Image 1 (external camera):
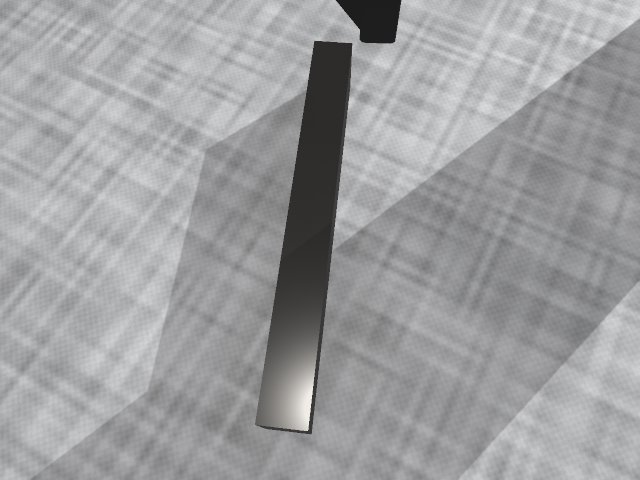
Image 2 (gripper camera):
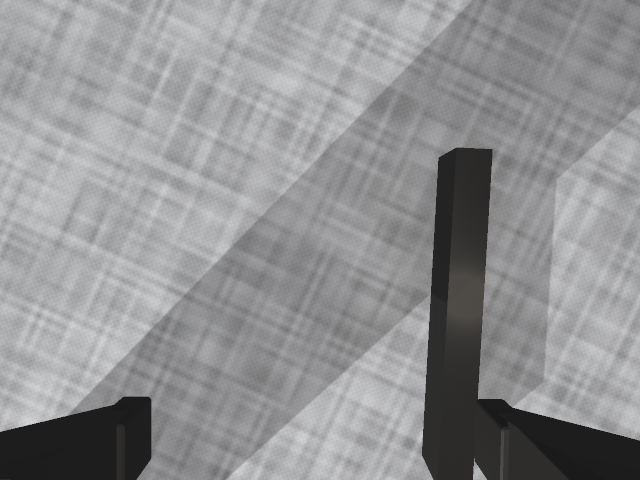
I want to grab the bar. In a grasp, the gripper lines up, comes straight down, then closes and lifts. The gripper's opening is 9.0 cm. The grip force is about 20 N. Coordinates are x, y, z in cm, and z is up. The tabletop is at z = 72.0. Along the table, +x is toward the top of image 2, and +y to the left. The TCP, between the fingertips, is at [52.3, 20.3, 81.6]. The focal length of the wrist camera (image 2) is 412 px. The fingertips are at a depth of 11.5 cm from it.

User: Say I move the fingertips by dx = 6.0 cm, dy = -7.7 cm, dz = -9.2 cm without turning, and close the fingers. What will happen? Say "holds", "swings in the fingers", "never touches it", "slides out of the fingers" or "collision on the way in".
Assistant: holds

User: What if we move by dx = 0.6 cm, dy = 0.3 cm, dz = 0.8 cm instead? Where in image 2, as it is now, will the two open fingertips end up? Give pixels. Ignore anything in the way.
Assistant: [125, 419] and [474, 422]

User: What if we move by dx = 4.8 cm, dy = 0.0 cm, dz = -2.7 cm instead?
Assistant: [182, 250] and [446, 253]

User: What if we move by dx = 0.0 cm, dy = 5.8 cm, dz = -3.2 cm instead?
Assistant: [23, 385] and [277, 387]
